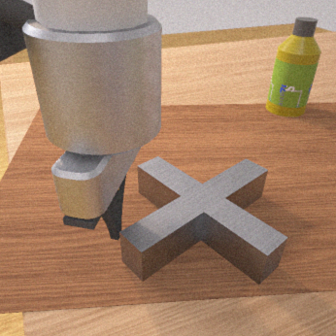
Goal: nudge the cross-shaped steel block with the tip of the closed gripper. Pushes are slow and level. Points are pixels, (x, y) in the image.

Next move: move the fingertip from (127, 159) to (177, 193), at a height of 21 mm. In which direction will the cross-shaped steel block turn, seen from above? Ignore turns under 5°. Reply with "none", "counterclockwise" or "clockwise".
none
